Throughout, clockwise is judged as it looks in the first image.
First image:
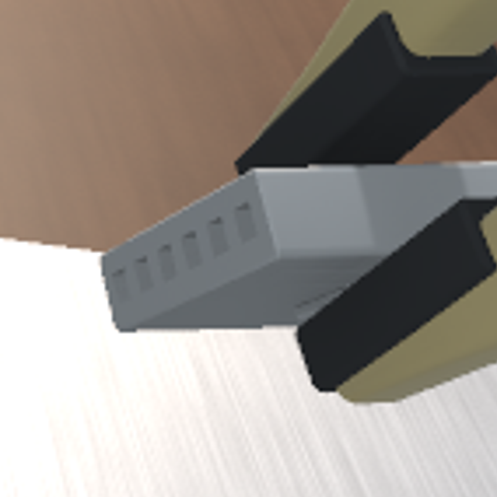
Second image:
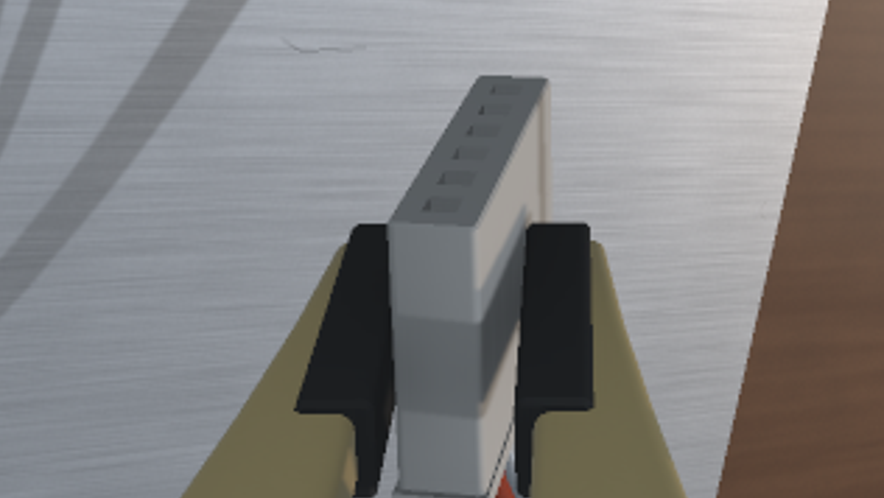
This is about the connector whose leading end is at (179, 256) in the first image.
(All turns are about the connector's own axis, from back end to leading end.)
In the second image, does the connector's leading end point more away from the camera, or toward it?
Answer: Toward

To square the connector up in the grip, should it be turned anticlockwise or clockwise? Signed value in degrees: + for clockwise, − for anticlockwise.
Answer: -9
